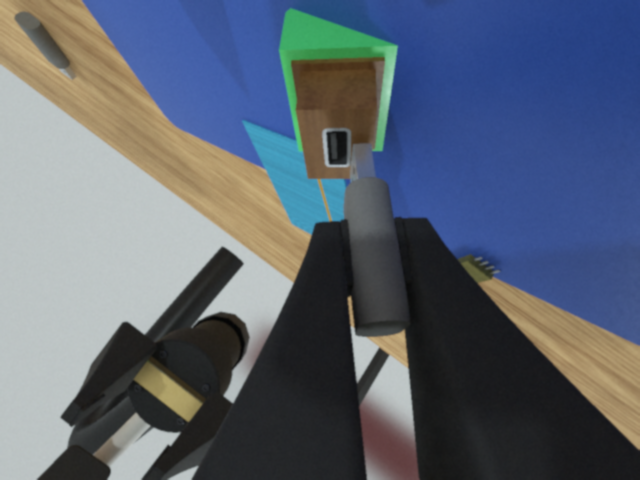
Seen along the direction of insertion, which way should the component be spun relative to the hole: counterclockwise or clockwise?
It should be spun counterclockwise.
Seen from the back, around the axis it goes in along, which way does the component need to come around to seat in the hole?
Counterclockwise
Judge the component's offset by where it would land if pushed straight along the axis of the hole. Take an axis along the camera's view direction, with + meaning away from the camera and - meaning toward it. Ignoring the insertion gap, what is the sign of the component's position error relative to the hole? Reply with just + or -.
+
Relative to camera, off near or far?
Far
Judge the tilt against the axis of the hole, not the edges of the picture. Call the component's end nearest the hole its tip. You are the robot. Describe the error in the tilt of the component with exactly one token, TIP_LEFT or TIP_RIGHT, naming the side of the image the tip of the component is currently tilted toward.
TIP_LEFT
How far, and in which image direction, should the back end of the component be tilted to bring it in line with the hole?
6° to the left
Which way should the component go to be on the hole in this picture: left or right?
left
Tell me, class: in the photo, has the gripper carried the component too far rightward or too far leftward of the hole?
It has carried it too far rightward.
